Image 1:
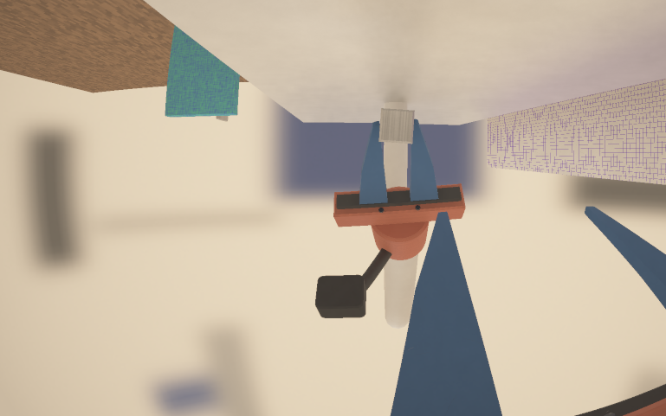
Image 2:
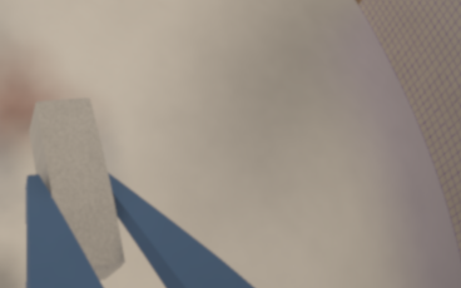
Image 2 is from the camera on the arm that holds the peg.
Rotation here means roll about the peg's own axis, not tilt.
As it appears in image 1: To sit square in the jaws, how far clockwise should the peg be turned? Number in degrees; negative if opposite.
-7.6

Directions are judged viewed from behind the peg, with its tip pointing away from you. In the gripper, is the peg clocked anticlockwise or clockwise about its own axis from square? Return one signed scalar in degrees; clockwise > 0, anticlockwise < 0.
-7.6

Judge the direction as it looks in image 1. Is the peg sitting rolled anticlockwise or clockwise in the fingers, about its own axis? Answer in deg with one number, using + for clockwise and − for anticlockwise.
7.6
